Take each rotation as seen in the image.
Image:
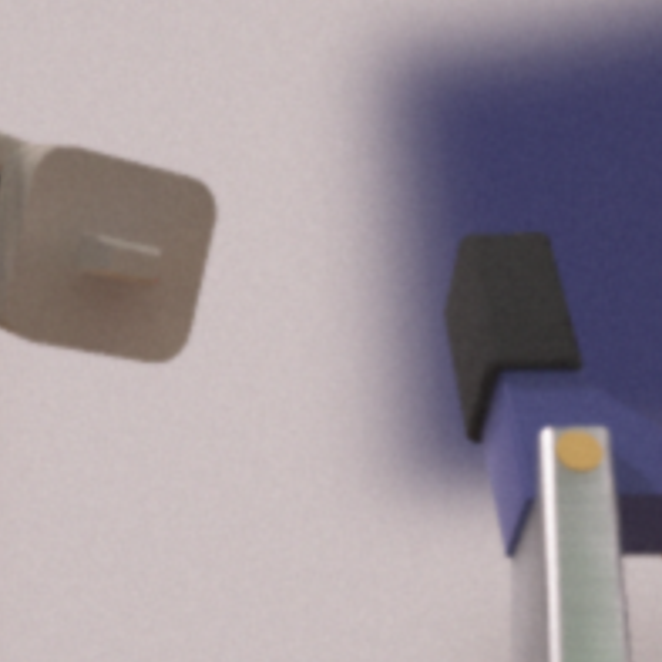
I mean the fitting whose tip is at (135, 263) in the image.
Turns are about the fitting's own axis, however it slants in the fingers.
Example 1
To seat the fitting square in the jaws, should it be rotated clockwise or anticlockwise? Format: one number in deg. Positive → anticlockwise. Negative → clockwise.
0
